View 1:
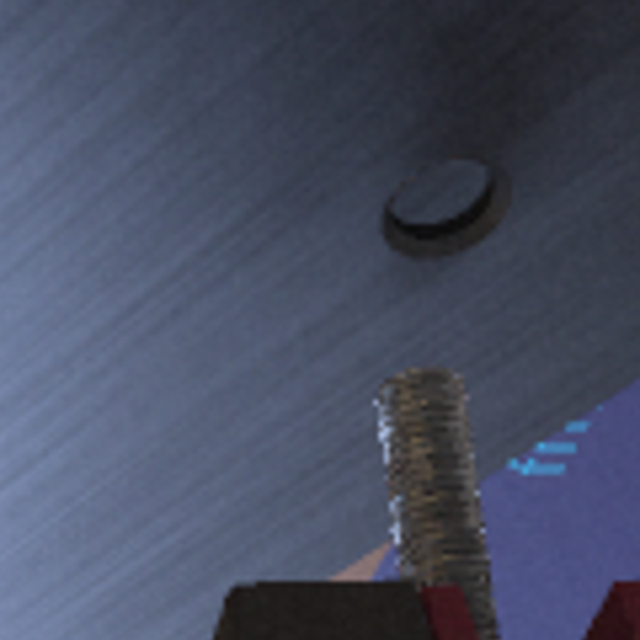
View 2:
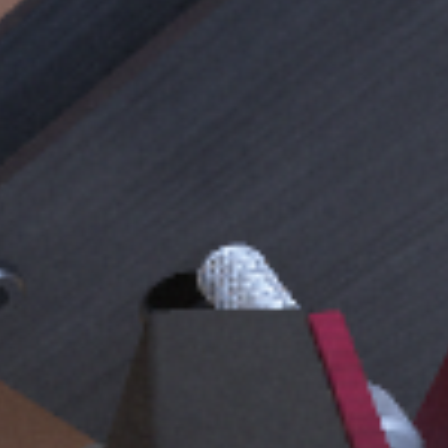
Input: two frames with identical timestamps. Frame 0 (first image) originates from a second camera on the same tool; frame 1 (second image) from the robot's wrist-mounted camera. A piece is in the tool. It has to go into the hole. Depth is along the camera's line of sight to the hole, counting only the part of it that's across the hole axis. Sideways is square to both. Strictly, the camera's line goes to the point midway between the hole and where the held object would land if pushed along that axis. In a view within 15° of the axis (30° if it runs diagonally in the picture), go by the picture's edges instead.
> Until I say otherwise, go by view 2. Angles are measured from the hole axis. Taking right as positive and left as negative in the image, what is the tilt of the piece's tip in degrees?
-8.3°

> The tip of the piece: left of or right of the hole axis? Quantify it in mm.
right, 3 mm

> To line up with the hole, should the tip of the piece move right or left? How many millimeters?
left, 3 mm

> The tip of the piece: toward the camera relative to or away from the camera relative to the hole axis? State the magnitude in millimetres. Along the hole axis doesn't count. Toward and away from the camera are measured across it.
toward, 6 mm

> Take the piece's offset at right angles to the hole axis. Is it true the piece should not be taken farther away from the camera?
No

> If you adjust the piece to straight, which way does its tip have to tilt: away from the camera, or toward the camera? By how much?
Toward the camera, 10.9 degrees

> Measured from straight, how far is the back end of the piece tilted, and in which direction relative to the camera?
10.9°, toward the camera

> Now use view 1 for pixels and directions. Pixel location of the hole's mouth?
(446, 208)

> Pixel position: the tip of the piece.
(419, 387)

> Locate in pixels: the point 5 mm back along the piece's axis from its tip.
(431, 478)

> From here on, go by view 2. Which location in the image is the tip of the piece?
(229, 271)

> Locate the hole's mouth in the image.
(183, 304)

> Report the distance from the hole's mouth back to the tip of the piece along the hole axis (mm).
4 mm

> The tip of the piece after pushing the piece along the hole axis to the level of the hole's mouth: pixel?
(213, 223)

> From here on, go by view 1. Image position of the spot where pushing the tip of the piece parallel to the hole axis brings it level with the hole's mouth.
(397, 324)

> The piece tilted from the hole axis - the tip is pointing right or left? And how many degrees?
right, 9.1 degrees

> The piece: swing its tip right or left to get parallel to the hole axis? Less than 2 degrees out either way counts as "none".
left

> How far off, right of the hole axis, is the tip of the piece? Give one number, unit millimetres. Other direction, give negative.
-4
